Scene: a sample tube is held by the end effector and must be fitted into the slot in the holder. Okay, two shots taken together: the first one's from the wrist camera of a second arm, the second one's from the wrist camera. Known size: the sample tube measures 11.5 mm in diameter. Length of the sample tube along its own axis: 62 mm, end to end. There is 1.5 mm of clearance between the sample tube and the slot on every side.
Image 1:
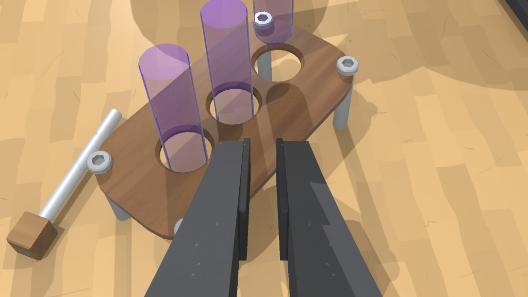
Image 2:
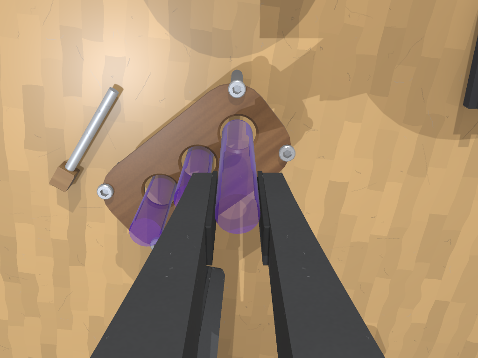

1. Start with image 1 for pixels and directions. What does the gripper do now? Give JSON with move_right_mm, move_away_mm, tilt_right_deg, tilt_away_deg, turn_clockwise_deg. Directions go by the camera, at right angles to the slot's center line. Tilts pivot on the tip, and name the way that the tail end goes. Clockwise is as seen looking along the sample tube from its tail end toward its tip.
{"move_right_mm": 1.1, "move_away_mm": -3.1, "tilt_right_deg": 0, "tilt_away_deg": 2, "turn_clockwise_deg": 0}
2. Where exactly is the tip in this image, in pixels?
[273, 32]
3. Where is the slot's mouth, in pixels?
[277, 61]
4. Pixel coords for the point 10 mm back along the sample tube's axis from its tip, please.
[273, 6]
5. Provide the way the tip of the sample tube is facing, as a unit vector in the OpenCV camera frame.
[0.02, 0.55, 0.83]
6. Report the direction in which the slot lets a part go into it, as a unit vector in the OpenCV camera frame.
[0.03, 0.58, 0.82]
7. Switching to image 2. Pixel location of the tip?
[237, 133]
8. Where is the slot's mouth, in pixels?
[238, 134]
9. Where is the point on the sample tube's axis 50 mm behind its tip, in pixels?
[237, 192]
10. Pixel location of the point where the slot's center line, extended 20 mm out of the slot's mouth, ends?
[238, 150]
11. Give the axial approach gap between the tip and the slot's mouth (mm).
9.3 mm
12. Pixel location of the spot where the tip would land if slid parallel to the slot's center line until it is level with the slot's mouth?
[237, 126]
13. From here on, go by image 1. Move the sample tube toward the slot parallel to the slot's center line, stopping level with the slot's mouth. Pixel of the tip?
[274, 54]
